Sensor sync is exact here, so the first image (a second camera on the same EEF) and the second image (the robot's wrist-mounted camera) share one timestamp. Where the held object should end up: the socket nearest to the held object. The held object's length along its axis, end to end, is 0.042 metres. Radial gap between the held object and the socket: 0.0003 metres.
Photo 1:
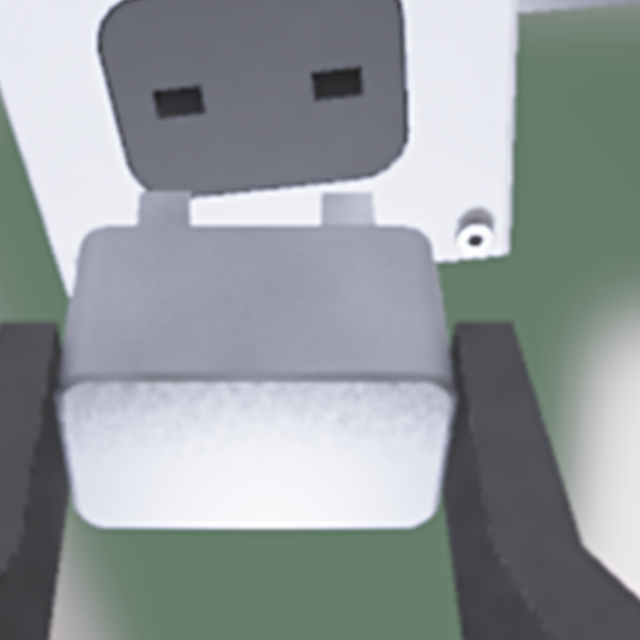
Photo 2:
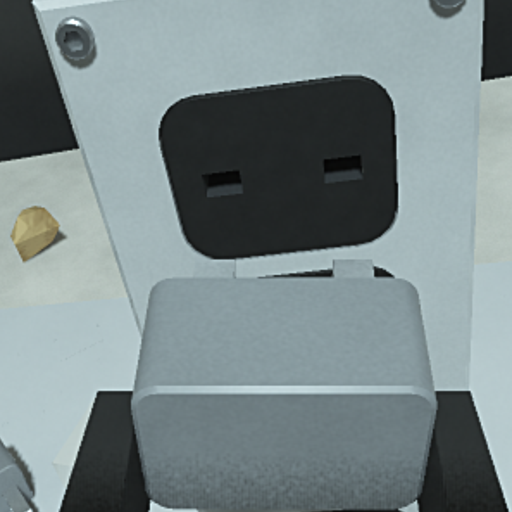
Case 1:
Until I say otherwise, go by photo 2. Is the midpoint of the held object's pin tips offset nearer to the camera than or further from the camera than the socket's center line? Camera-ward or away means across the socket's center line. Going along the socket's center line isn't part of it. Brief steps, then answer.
Photo 2: leading end at (283, 267), socket at (282, 176)
Photo 1: leading end at (255, 202), socket at (257, 93)
Let g be the gap along the axis, d the offset away from photo 2's camera, and s the offset to the right in photo 2
s ≈ 0.3 mm
In photo 2 it looks 13.9 mm out along the axis: 0.49 g + 0.87 d = 13.9
In photo 1 it looks 12.8 mm out along the axis: 0.53 g - 0.85 d = 12.8
Solving: g = 26.2 mm, d = 1.2 mm
Final answer: further
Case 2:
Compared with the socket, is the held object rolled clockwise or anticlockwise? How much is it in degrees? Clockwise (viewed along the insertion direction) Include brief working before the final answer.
Across its leading end, its midline runs from (196, 267) to (371, 267)
Matched to the socket, that would run from (198, 277) to (371, 258)
So it's rolled about 8° clockwise
Final answer: 8° clockwise
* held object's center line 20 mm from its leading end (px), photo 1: (255, 313)
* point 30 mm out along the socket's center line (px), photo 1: (258, 230)
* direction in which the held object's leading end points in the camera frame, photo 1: [0.00, -0.75, 0.66]
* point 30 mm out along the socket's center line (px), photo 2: (282, 274)
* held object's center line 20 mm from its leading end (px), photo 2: (283, 348)
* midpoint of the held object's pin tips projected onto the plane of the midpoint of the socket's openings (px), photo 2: (283, 183)
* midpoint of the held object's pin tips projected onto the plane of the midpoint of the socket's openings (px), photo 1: (255, 85)
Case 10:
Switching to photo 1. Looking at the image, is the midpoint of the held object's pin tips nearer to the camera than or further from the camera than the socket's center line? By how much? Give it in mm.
1.3 mm nearer
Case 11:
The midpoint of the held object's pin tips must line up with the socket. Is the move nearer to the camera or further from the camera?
further
